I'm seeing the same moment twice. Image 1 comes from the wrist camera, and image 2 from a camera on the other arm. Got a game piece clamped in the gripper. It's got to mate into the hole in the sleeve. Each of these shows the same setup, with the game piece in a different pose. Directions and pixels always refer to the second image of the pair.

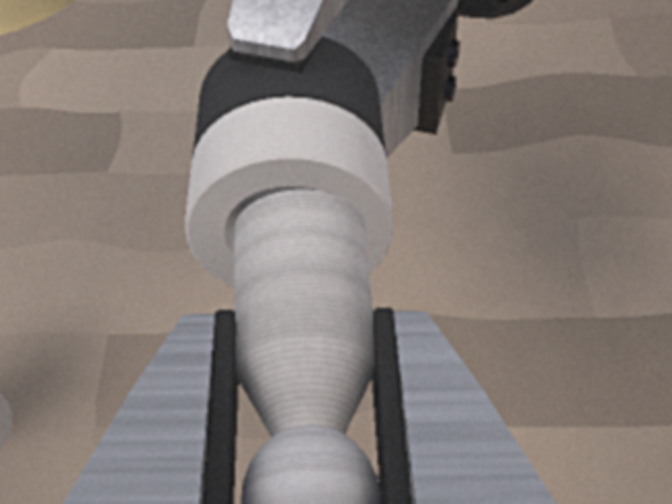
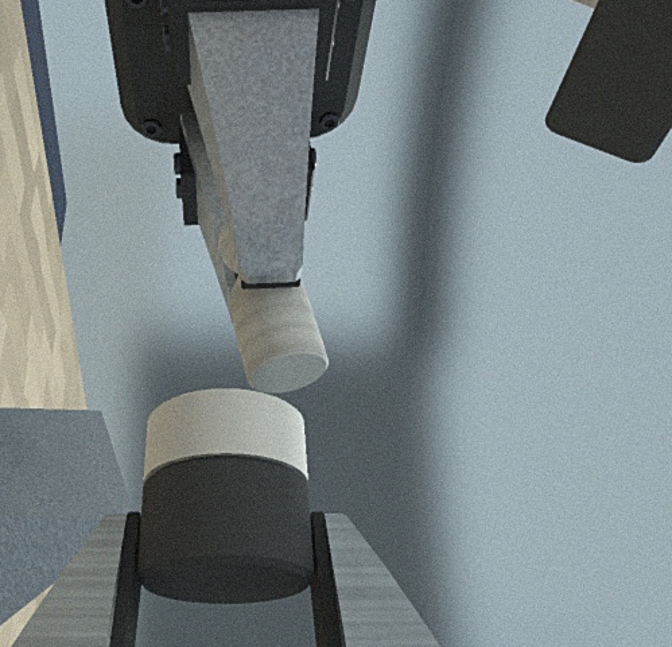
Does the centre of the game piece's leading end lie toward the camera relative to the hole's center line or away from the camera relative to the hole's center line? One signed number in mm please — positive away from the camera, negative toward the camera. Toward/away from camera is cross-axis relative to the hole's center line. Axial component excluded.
-1
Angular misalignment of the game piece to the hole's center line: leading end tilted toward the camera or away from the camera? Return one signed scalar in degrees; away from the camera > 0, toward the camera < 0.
2
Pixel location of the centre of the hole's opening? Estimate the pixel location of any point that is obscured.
(225, 424)
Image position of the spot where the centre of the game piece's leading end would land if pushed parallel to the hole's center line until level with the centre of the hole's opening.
(291, 421)
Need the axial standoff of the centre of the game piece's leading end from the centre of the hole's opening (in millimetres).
8 mm

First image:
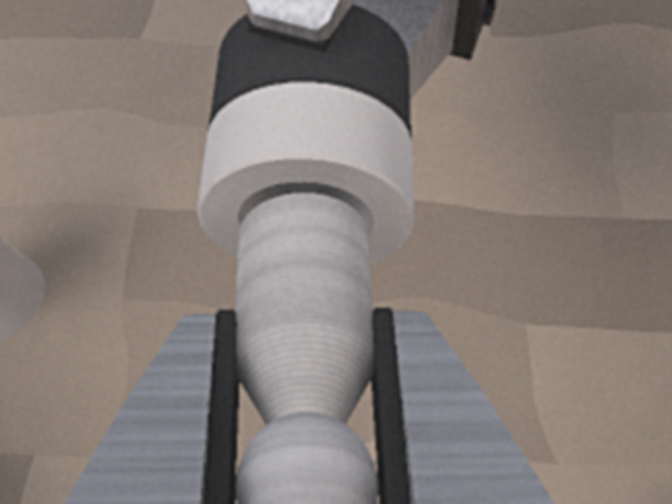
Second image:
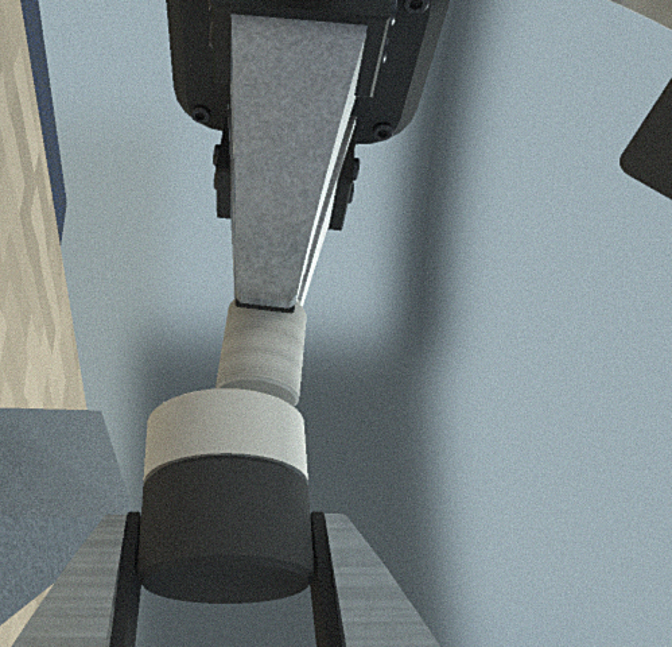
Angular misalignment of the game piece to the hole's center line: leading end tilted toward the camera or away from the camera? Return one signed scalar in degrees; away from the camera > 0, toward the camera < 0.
3
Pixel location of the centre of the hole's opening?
(225, 424)
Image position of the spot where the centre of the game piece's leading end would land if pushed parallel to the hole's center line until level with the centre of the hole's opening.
(257, 424)
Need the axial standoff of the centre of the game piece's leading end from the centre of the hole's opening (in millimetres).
5 mm
